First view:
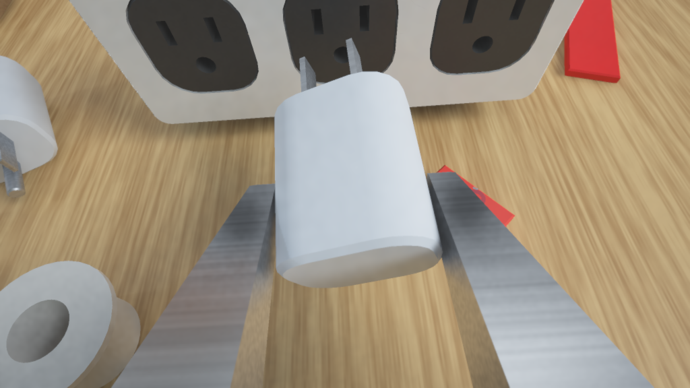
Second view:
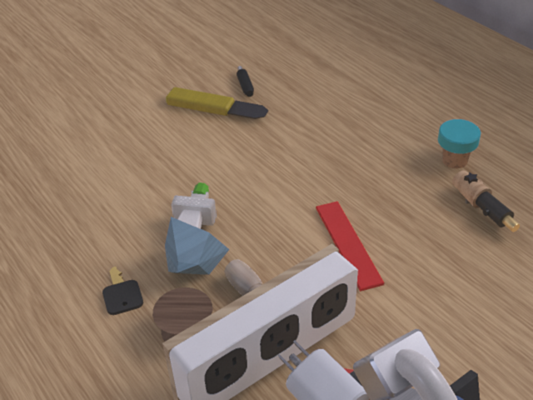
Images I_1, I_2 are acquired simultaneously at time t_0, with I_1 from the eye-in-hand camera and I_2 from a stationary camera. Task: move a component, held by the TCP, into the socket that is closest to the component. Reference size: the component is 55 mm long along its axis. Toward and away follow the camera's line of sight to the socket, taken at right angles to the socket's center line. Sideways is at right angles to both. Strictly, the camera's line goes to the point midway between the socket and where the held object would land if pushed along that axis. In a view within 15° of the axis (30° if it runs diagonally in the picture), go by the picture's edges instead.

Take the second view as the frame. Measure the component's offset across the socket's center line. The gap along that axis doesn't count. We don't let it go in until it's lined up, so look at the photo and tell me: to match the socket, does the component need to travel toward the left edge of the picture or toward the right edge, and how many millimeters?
Toward the right edge, 2 mm
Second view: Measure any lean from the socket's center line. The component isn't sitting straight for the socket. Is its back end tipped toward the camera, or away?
Away
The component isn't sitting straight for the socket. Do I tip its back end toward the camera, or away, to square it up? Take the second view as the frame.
Toward
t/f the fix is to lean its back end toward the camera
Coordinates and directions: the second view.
true
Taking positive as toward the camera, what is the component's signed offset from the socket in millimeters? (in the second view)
-1 mm
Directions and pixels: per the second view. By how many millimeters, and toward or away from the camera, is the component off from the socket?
1 mm away from the camera.
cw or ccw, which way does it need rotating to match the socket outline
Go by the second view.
cw
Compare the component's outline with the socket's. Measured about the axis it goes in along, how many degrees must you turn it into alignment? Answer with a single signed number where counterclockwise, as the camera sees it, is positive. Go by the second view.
-19 degrees
